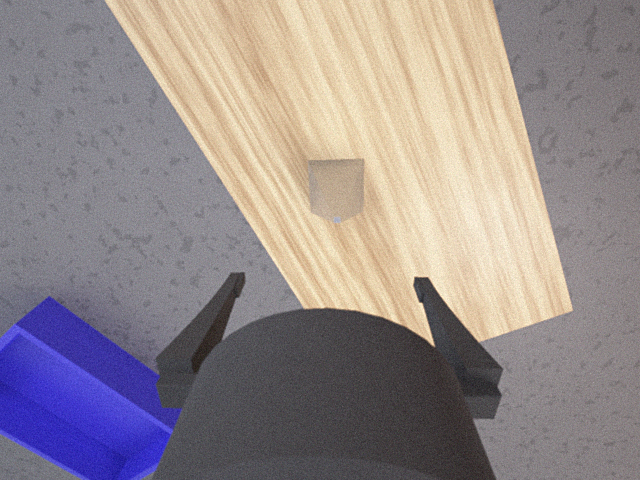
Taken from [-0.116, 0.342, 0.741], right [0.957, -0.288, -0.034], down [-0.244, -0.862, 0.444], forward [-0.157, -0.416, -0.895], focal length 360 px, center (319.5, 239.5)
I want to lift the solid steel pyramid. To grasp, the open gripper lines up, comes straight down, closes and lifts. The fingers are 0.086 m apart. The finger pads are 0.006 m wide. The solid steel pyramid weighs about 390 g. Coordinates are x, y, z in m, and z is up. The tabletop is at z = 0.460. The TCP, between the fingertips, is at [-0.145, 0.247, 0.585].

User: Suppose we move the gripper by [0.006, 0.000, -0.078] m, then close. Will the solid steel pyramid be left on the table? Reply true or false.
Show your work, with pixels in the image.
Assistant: Open fingertips: [277, 215] and [400, 218]
Their height above the table: 0.047 m
Way in: clear.
The fingers overlap it by 0.016 m from their tips.
Width at the pads: 0.016 m
Once gripped, the pads press on it about 15° from head-on.
Weight: about 390 g
Center of mass: [336, 194], 0.006 m horizontally from the middle of where it's gripped
The pads can hold that.
Answer: false
